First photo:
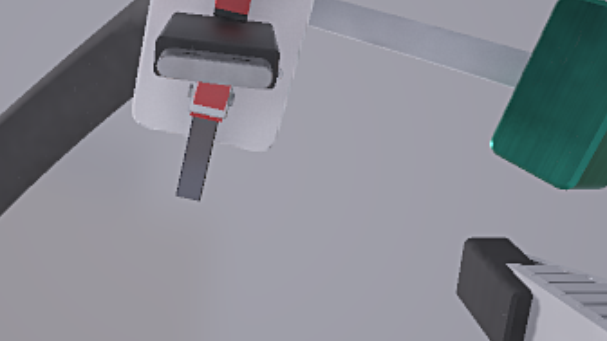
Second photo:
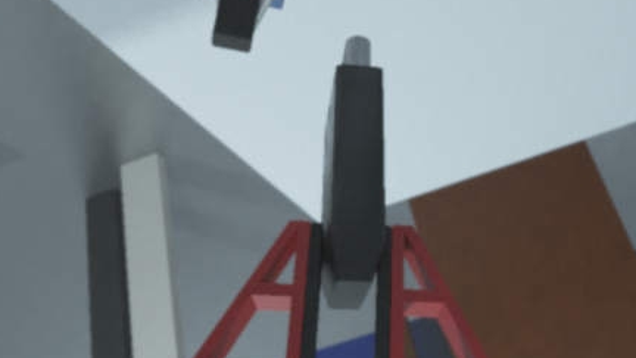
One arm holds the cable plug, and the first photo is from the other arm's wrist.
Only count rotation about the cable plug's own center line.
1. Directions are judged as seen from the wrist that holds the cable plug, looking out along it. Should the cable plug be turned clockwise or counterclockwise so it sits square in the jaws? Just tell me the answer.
counterclockwise

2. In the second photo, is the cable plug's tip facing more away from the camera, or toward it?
away

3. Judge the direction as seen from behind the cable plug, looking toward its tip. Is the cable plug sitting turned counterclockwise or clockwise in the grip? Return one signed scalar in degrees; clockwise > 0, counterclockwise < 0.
5.7

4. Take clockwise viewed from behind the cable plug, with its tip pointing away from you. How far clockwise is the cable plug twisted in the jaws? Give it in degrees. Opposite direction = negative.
5.7

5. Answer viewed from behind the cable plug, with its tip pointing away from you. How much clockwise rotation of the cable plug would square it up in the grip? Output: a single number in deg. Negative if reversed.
-5.7
